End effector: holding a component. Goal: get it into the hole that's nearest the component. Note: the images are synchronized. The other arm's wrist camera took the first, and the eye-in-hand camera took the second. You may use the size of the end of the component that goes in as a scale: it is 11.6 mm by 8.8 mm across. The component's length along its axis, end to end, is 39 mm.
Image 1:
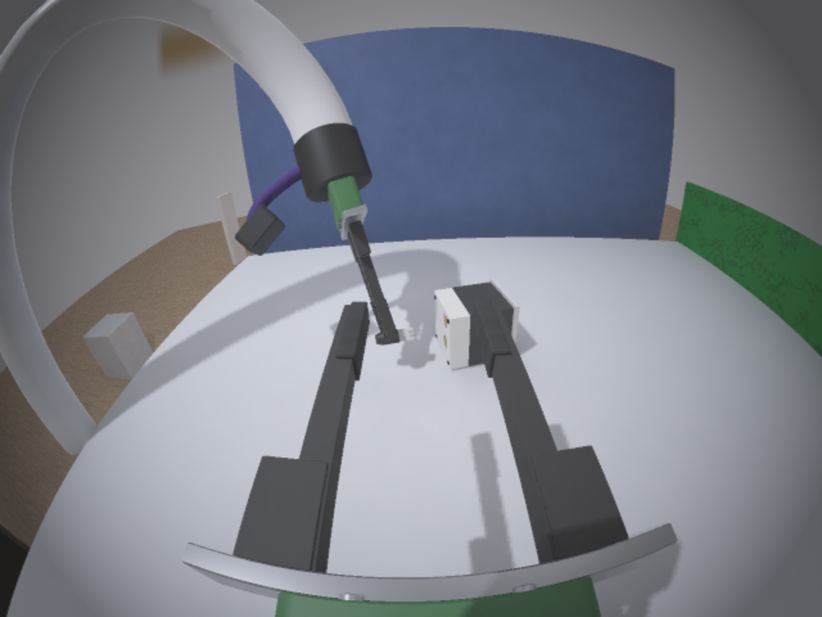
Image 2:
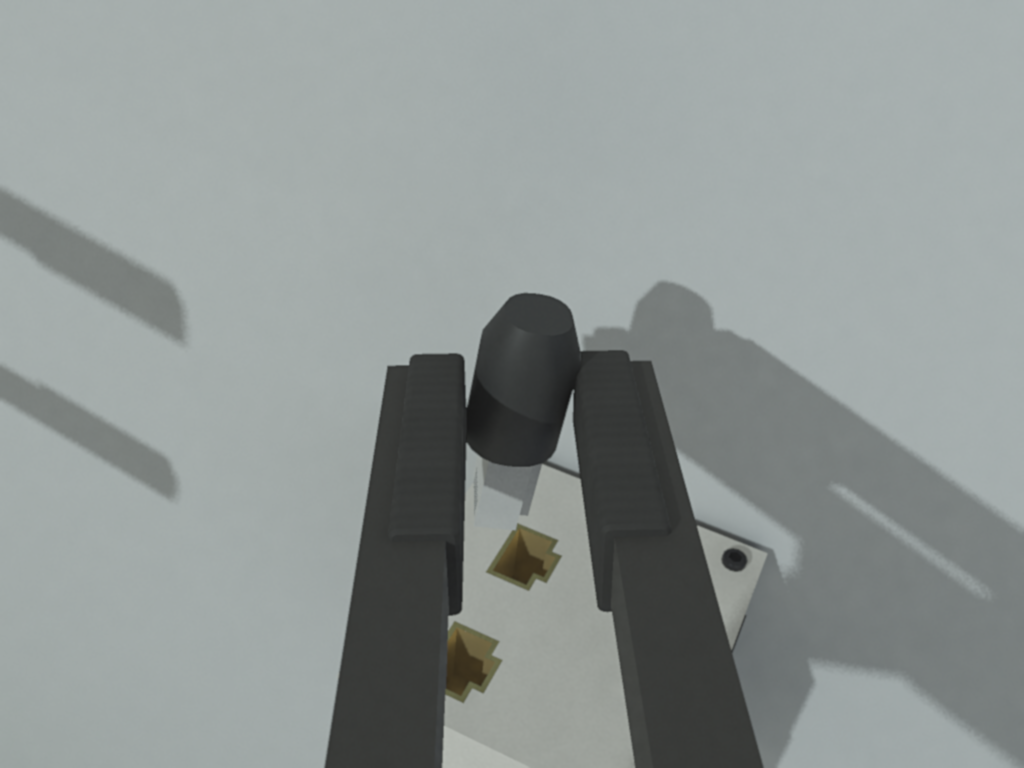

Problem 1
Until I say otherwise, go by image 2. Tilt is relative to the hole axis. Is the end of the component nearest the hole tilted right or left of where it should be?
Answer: left

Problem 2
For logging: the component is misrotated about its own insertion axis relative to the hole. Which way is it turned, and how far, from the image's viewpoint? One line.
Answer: counterclockwise 27 degrees

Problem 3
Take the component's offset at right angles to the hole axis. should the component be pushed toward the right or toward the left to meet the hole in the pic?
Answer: toward the left

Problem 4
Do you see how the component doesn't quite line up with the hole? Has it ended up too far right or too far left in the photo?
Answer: It's ended up too far right.

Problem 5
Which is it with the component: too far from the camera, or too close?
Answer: Too far from the camera, 8 mm.
